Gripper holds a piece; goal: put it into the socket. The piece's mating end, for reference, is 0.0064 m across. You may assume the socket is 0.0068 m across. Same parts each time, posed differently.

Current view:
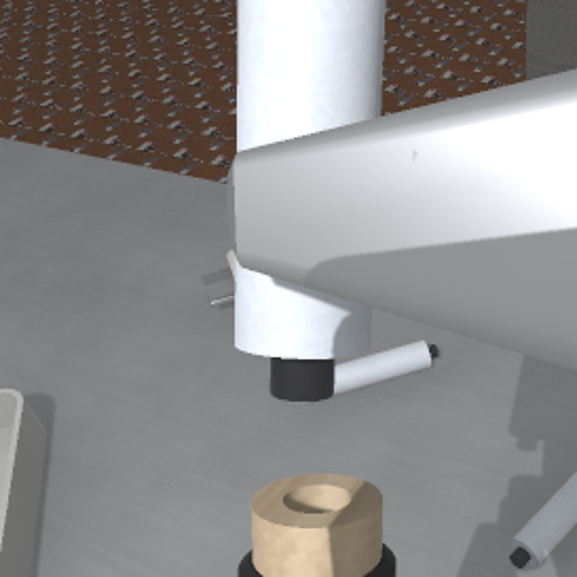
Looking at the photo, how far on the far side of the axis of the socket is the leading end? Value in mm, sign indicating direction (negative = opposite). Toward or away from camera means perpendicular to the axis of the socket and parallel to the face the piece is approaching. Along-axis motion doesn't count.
4.2

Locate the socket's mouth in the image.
[317, 498]

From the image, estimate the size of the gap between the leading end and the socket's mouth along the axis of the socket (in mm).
9.5

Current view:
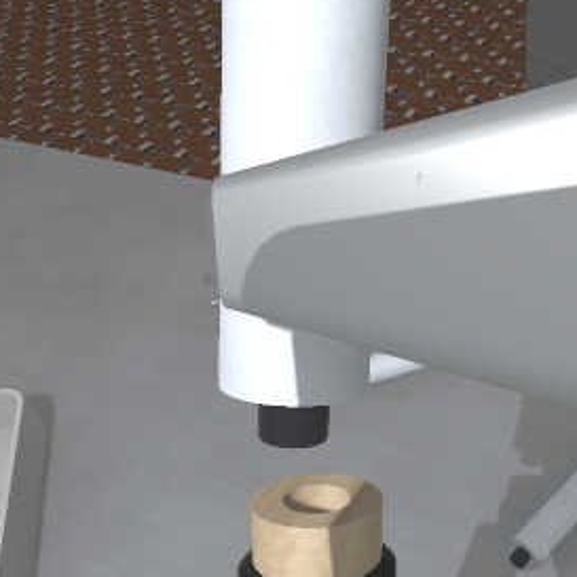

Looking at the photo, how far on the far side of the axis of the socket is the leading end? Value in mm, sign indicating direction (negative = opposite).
-3.0

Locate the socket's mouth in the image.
[317, 498]

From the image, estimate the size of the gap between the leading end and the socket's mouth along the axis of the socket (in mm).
7.5
